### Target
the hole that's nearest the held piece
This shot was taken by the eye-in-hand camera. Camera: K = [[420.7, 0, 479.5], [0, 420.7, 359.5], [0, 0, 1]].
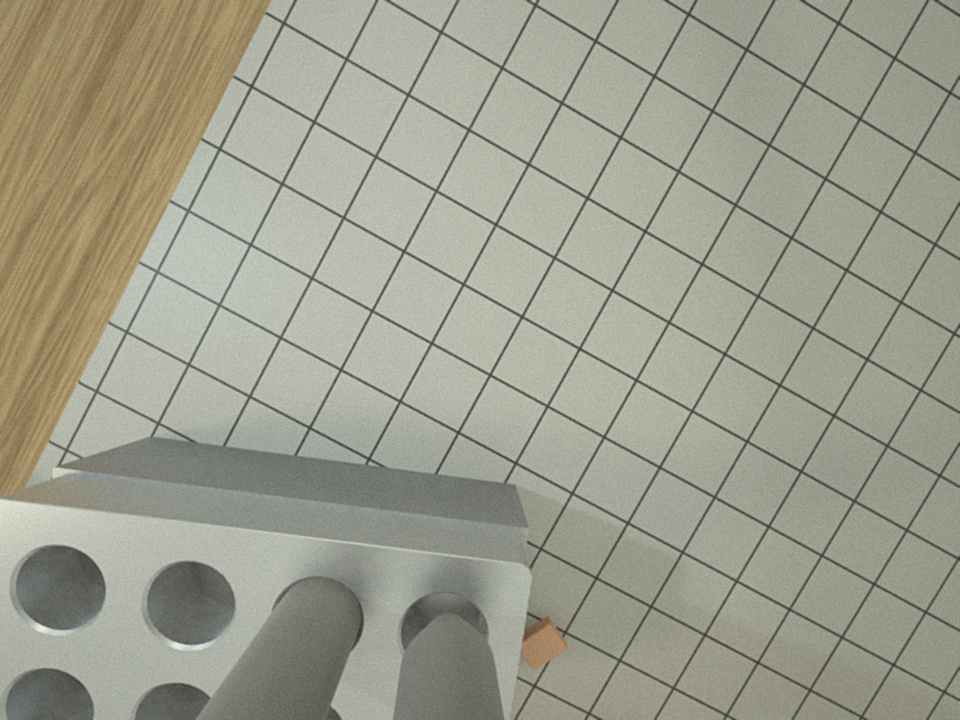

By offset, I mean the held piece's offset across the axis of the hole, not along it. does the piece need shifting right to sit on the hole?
no
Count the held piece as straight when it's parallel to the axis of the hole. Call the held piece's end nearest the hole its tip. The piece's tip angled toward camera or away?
away
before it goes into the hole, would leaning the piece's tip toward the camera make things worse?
no
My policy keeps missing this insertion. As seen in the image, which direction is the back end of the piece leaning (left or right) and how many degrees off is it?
Right, 3 degrees
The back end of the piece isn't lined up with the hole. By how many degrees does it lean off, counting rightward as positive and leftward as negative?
+3°
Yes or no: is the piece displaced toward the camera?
Yes
